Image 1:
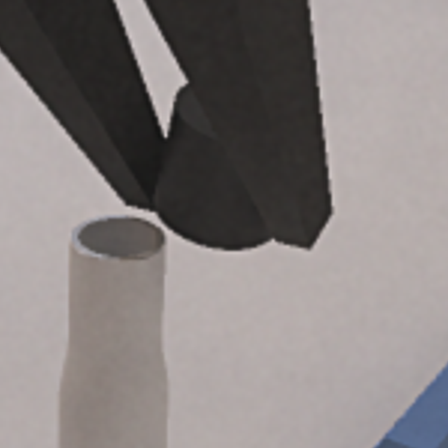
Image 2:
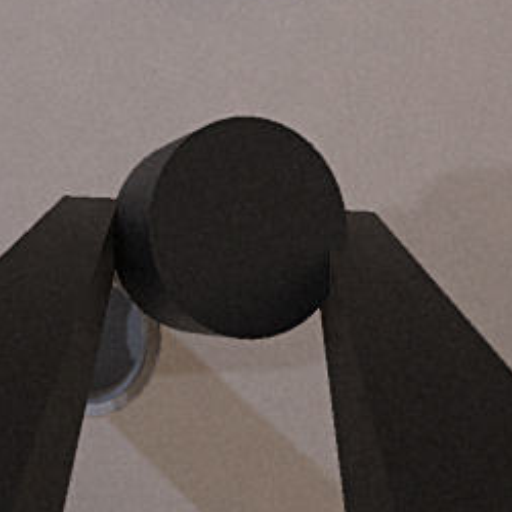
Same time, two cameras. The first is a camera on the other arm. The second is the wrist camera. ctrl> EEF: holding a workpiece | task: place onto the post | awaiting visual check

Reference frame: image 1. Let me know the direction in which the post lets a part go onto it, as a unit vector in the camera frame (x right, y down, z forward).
[-0.04, 0.89, 0.45]

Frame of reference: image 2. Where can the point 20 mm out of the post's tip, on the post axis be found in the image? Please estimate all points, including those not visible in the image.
(95, 346)

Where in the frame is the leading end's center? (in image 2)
(197, 232)

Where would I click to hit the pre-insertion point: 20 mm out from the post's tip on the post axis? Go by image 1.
(120, 130)

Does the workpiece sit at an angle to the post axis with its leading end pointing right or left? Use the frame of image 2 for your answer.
left

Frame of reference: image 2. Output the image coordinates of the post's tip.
(93, 340)

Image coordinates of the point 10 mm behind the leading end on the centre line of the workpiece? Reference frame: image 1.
(227, 164)

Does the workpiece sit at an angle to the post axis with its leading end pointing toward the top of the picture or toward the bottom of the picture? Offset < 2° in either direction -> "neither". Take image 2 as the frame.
neither

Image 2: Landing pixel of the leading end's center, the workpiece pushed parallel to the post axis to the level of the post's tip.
(195, 234)

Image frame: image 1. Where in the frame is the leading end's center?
(216, 213)

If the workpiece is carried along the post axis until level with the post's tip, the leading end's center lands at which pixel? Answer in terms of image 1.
(215, 230)

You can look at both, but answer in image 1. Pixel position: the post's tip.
(117, 237)

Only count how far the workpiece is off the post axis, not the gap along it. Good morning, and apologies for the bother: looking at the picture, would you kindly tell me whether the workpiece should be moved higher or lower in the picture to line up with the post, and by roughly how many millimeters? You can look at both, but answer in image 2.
Lower, by 11.8 mm

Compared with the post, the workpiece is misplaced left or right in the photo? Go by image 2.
Right

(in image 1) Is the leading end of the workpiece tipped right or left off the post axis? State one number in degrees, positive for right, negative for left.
-8

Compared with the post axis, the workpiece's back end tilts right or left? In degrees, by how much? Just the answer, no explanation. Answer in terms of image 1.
right, 8°

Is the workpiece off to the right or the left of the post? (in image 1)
It's off to the right.

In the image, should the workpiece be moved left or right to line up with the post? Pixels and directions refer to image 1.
Left
